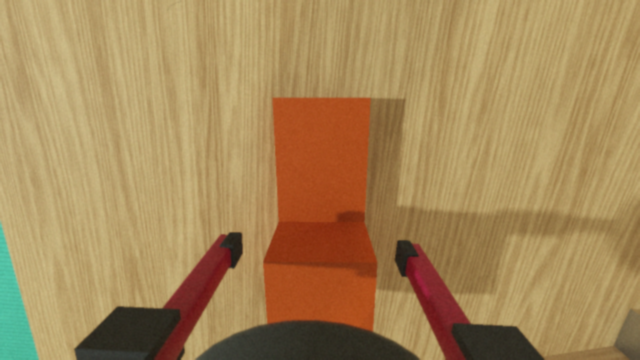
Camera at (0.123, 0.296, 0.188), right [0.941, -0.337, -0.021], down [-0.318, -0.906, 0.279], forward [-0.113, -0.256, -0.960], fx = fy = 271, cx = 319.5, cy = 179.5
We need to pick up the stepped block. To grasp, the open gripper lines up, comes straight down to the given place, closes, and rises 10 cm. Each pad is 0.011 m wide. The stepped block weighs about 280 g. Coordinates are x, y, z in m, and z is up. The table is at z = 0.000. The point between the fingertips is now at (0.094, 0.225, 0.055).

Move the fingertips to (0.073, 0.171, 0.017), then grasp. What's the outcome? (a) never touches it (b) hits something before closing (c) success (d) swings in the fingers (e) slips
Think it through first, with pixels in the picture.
Open fingertips: (262, 286) and (374, 291)
Their height above the table: 0.017 m
Way in: clear.
The fingers overlap it by 0.048 m from their tips.
Width at the pads: 0.059 m
Once gripped, the pads press on it head-on.
Weight: about 280 g
Center of mass: (321, 245), 0.043 m horizontally from the middle of where it's gripped
The pads can hold that.
Answer: c
